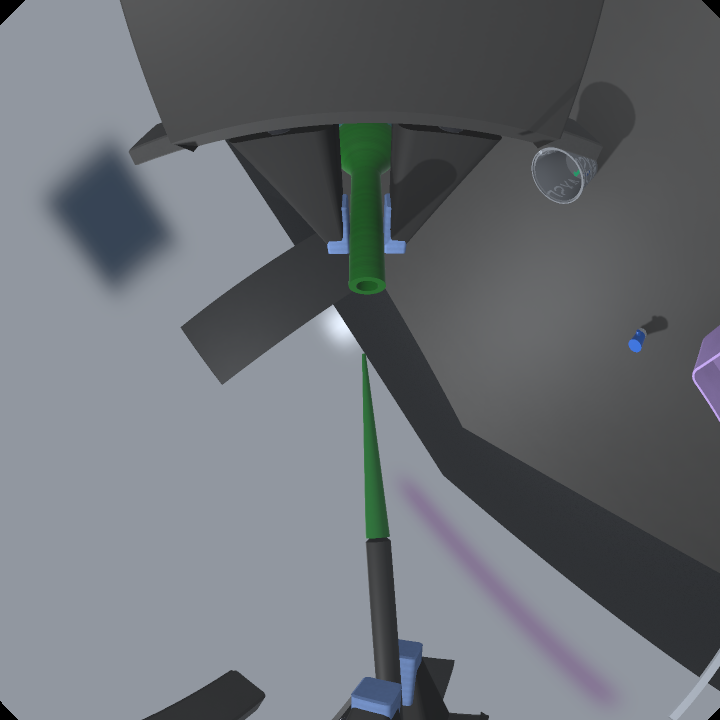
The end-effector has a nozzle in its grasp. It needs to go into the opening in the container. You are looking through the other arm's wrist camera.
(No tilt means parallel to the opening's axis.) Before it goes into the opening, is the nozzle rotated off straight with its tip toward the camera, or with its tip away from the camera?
It's rotated with its tip away from the camera.

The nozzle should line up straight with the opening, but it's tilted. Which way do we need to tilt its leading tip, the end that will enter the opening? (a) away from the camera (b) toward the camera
b

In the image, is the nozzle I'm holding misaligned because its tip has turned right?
No

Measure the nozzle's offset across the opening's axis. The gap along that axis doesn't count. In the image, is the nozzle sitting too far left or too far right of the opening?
Left

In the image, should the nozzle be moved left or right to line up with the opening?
Right
